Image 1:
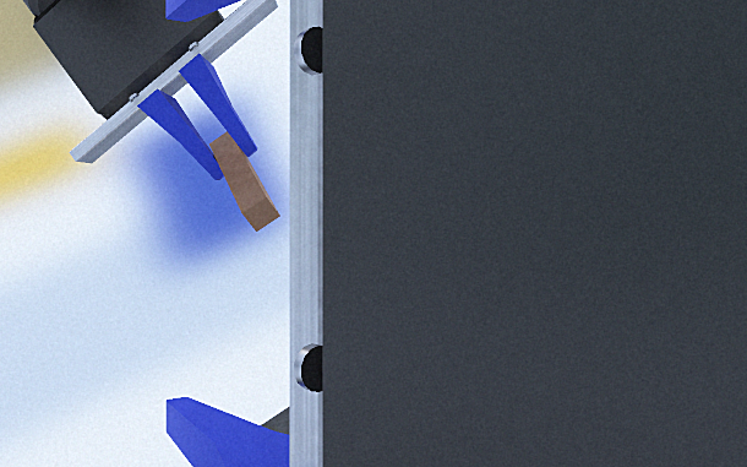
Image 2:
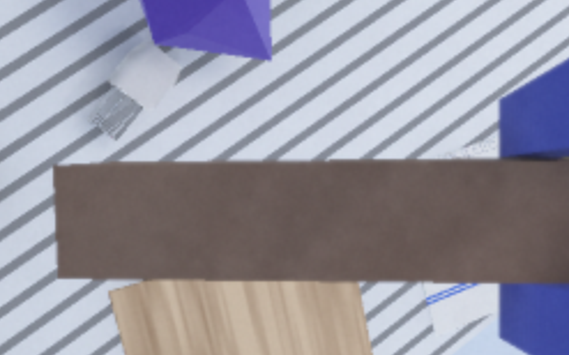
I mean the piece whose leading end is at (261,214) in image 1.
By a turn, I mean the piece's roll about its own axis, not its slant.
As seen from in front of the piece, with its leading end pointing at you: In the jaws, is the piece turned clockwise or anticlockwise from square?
Clockwise
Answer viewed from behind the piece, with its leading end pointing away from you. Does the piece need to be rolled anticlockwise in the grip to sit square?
No
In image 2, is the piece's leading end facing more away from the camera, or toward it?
Away
